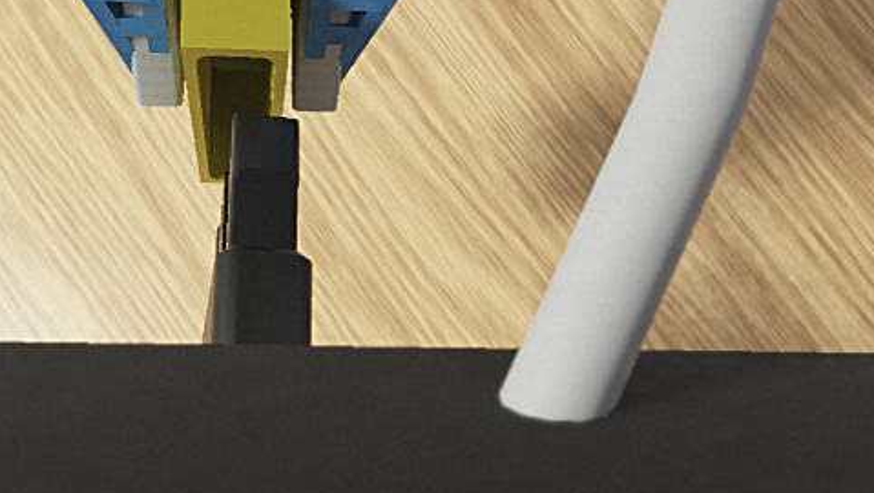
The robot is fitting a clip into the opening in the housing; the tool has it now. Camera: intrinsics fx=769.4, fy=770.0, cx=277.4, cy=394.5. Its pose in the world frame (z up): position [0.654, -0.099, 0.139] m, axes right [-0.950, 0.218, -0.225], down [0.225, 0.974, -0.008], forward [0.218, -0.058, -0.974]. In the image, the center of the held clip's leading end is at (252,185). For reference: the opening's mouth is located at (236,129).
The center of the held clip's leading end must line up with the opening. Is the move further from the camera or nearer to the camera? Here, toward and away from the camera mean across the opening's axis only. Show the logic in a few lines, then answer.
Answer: Leading end at (252,185), opening at (236,129)
Gap along the axis ≈ 7.3 mm
Pushed straight in, it lands at (253,134)
Its miss has a component of 5.4 px further from the camera
Scale that way ≈ 3.23 px/mm
Offset = 5.4 / 3.23 = 1.7 mm
Answer: Nearer
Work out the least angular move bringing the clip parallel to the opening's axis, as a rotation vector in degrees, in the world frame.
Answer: [-9, 2, -2]
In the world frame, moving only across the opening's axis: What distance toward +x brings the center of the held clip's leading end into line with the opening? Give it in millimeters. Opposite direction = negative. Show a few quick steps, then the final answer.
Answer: Move to the right ≈ -2.3 mm, along [-0.93, 0.23, -0.27]
Move further from the camera ≈ -1.7 mm, along [0.29, 0.04, -0.96]
x: -2.3 × -0.93 + -1.7 × 0.29 = 1.6 mm
Answer: 1.6
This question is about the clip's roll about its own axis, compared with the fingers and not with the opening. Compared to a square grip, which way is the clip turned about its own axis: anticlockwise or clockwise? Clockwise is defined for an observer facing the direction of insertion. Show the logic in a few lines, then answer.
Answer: Across its leading end, its midline runs from (223,182) to (280,188)
Square in the fingers, that would run from (223,184) to (281,186)
So it's rolled about 6° clockwise
Answer: Clockwise
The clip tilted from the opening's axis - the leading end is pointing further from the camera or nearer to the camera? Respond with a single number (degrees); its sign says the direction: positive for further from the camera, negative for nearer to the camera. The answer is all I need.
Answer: 9
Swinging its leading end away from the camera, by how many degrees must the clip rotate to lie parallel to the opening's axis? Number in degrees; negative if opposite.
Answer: -9
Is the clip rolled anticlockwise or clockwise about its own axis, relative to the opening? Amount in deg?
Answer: 6 deg clockwise
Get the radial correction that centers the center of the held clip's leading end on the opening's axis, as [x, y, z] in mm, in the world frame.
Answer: [1.7, -0.6, 2.2]
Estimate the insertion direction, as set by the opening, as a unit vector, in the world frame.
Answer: [-0.21, -0.97, -0.10]
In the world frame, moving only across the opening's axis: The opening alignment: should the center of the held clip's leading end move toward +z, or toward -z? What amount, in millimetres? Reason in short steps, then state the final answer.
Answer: Move to the right ≈ -2.3 mm, along [-0.93, 0.23, -0.27]
Move further from the camera ≈ -1.7 mm, along [0.29, 0.04, -0.96]
z: -2.3 × -0.27 + -1.7 × -0.96 = 2.3 mm
Answer: 2.3 mm +z
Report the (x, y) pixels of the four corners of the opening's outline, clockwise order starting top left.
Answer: (195,54), (275,58), (266,181), (209,179)
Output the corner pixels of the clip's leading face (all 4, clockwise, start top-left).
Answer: (234,111), (300,118), (265,240), (215,235)
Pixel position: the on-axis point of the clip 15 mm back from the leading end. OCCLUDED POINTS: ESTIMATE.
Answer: (248,285)
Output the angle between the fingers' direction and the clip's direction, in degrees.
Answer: 54
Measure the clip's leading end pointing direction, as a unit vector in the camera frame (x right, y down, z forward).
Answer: [0.02, -0.96, 0.27]
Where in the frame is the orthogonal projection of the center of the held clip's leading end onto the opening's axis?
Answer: (235,180)
